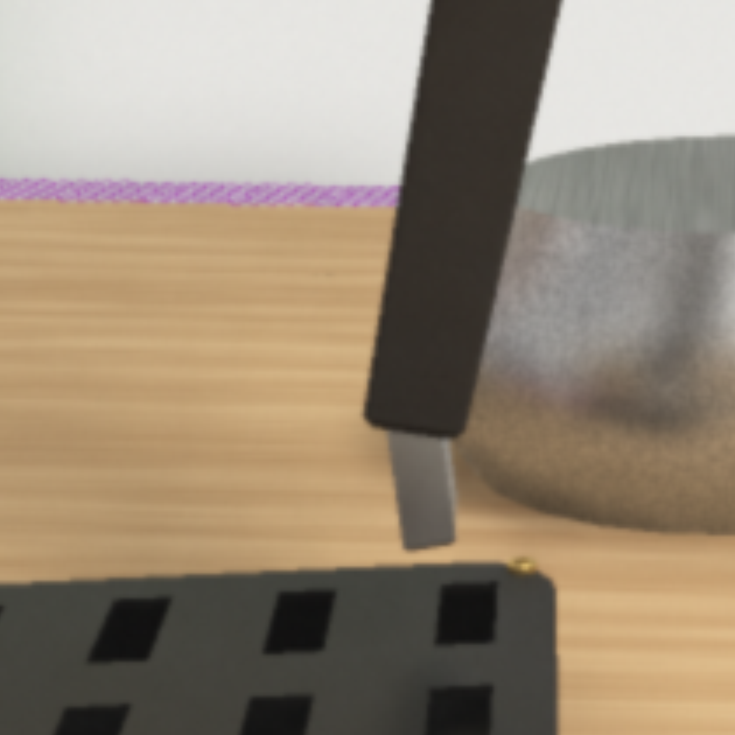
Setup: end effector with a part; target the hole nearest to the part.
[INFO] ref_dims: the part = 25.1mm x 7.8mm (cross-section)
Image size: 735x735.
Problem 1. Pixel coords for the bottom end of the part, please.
(431, 524)
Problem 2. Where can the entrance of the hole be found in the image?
(467, 612)
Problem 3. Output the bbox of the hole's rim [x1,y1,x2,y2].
[434, 581, 498, 645]
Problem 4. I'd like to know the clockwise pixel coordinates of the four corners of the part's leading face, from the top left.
(411, 505), (451, 499), (451, 544), (409, 551)
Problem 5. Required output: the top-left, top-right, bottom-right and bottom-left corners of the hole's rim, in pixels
(440, 584), (498, 581), (495, 642), (434, 645)
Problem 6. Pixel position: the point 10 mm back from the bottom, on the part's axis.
(422, 461)
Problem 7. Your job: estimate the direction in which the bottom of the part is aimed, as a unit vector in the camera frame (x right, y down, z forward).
[0.10, 0.98, 0.15]
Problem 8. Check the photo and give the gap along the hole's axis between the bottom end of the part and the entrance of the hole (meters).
0.0152
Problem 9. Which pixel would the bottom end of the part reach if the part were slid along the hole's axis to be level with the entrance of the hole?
(433, 618)
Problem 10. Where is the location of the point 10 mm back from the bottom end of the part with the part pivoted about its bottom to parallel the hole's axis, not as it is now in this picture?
(429, 461)
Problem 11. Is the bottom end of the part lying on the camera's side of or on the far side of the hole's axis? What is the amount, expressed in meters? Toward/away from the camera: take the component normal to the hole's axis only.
0.0018 m to the camera's side
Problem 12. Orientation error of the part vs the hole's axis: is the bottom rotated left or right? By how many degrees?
6.3° right
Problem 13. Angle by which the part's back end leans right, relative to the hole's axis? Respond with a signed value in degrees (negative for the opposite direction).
-6.3
